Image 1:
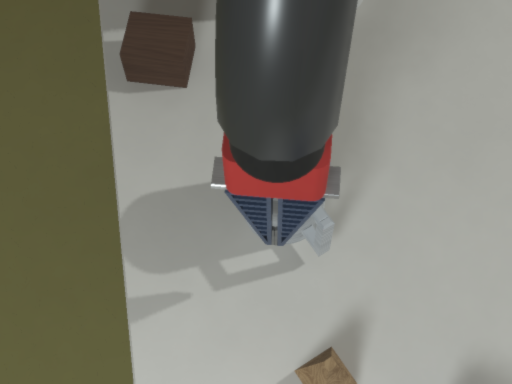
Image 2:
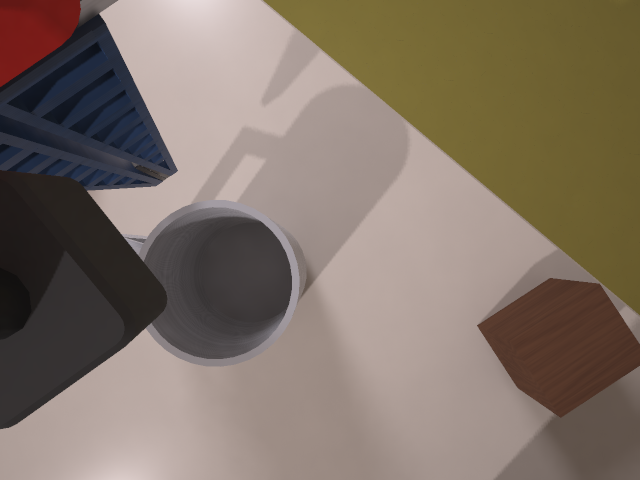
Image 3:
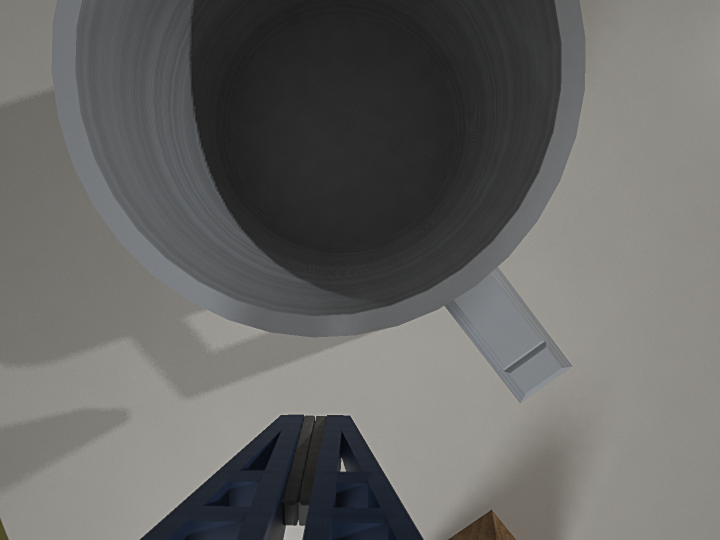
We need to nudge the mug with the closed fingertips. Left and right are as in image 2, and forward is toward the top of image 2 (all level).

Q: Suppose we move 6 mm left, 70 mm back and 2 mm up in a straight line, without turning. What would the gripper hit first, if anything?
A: The mug
